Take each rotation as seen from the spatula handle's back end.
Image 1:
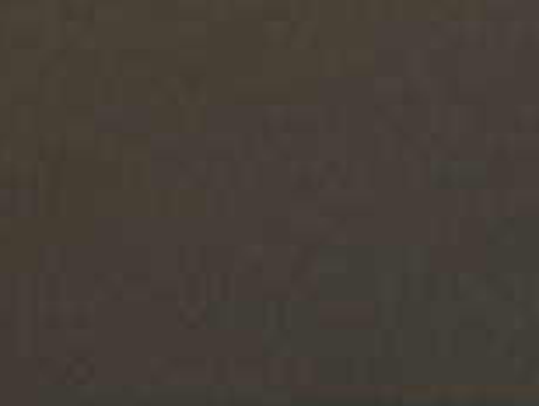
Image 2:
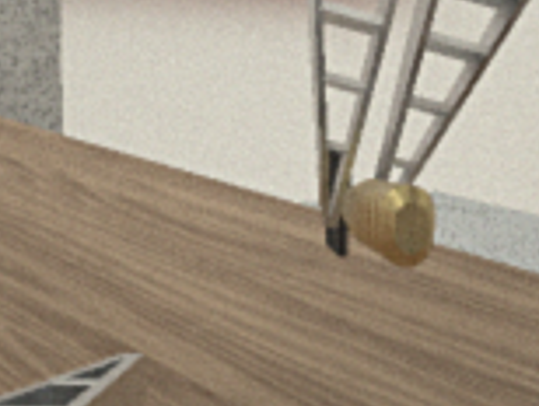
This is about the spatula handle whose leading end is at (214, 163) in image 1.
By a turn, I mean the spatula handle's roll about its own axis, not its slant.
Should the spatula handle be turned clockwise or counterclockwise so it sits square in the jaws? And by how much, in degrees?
counterclockwise, 12°
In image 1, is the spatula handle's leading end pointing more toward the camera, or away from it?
away
